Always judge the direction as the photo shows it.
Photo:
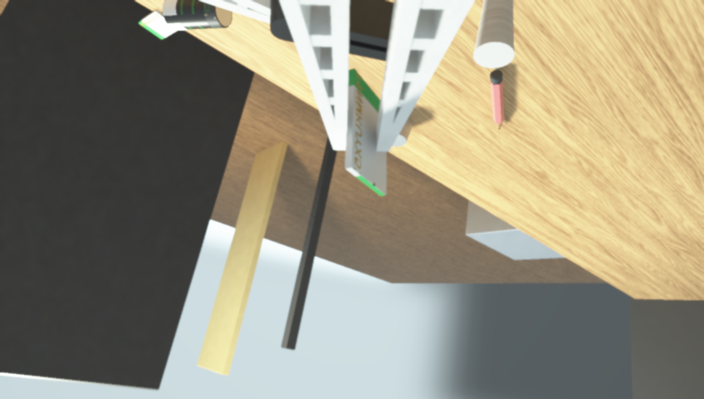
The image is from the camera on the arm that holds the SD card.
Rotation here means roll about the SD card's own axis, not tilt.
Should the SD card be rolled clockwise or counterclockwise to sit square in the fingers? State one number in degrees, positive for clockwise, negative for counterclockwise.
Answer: 28
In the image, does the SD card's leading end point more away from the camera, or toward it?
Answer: Away
